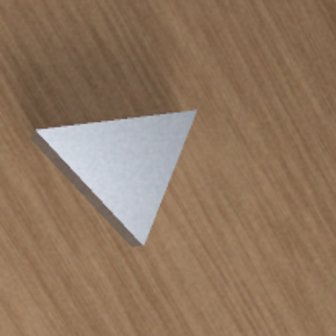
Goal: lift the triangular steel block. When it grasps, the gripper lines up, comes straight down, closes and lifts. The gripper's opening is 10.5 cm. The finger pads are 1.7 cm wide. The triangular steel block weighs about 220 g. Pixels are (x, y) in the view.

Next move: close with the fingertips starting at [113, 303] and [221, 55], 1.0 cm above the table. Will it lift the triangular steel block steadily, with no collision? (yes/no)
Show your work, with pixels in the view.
Way in: clear.
The fingers overlap it by 0.8 cm from their tips.
Width at the pads: 5.4 cm
Once gripped, the pads press on it head-on.
Weight: about 220 g
Center of mass: [119, 166], 1.7 cm horizontally from the middle of where it's gripped
The pads can hold that.
Answer: yes
